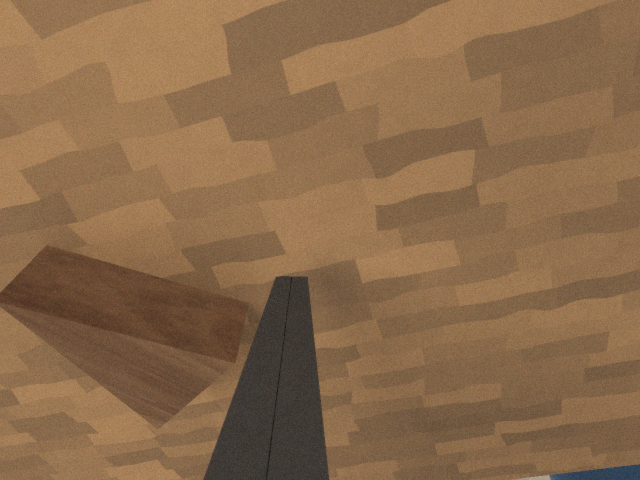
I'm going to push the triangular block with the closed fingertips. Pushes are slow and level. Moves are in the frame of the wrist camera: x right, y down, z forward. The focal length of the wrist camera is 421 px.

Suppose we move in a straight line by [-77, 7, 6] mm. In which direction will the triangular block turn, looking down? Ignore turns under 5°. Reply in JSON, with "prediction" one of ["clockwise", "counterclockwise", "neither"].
{"prediction": "counterclockwise"}
